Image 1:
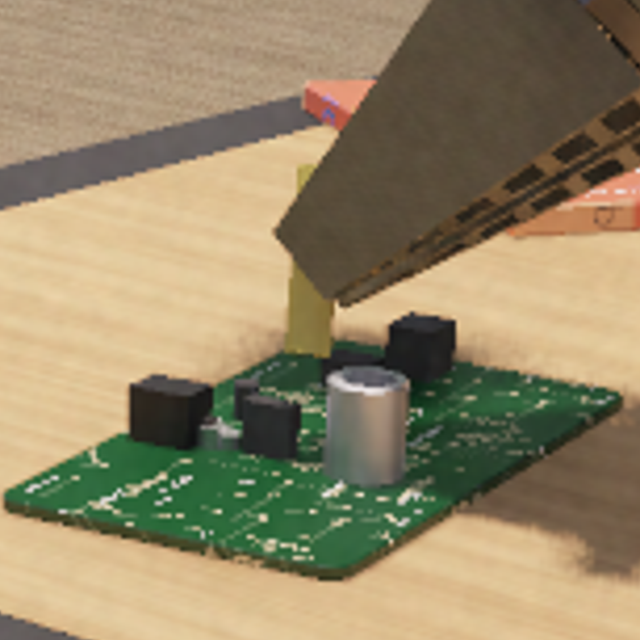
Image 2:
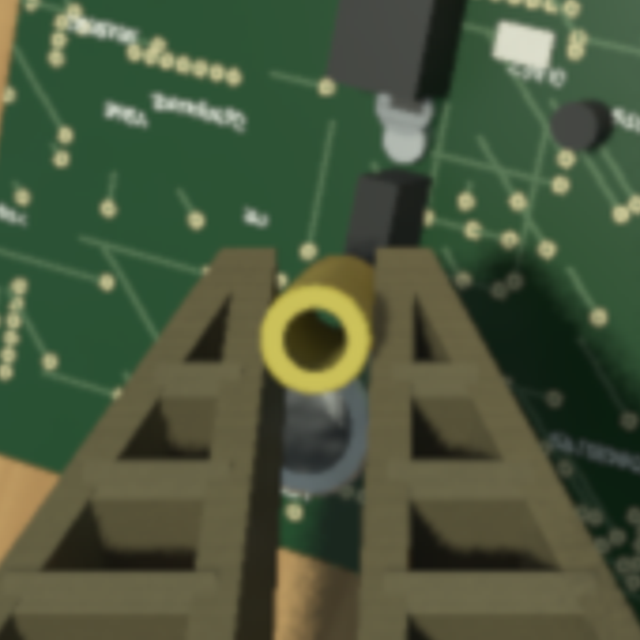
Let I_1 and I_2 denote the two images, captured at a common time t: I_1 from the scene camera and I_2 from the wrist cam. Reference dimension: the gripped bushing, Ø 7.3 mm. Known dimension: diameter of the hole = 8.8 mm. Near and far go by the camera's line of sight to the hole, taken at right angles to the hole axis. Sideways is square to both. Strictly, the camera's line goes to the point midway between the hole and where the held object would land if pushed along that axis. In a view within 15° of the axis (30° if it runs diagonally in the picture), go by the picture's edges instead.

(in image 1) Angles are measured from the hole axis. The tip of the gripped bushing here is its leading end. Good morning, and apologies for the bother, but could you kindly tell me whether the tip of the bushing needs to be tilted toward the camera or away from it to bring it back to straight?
Away
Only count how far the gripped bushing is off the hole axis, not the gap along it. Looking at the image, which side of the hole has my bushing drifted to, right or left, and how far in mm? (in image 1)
Left, 9.6 mm
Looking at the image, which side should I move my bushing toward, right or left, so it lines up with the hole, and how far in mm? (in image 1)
Right, 9.6 mm
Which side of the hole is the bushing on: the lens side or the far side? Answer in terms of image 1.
the far side
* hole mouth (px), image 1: (368, 378)
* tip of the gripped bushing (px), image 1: (307, 354)
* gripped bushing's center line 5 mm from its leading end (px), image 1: (309, 322)
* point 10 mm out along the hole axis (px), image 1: (372, 315)
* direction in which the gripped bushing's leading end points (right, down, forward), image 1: [-0.08, 1.00, -0.05]
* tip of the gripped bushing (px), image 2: (340, 299)
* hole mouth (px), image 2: (303, 423)
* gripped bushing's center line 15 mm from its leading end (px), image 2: (328, 318)
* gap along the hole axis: 1.4 mm
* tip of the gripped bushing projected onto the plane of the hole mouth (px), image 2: (347, 297)
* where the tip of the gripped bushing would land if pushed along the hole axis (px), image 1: (306, 363)
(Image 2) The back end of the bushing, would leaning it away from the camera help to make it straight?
Yes
